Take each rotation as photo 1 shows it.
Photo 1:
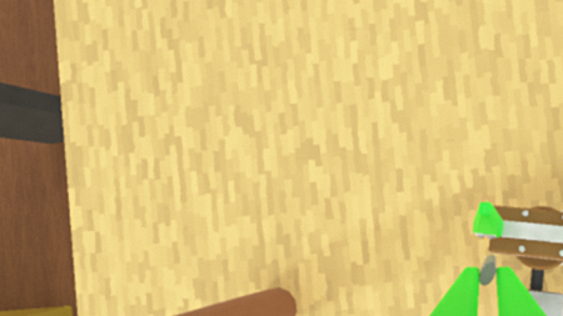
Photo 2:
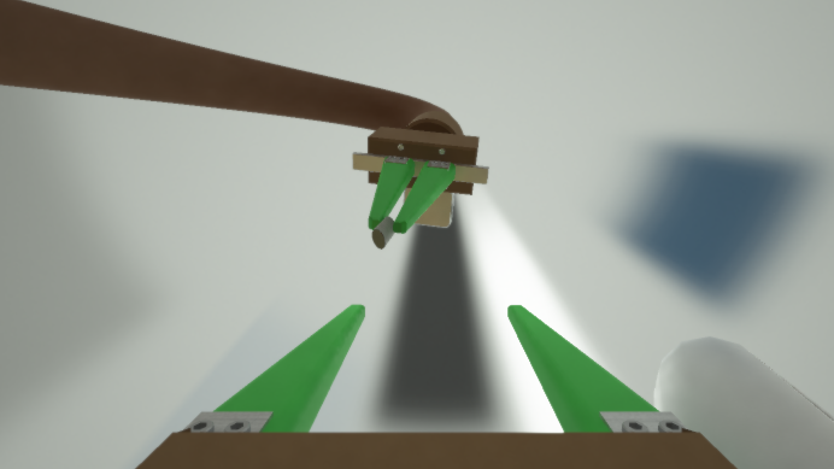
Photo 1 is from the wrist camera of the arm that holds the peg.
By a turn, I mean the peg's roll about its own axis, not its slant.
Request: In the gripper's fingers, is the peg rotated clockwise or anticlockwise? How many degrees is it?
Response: 24 degrees clockwise
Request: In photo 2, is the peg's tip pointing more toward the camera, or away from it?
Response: Toward
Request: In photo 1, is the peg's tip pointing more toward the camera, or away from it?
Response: Away
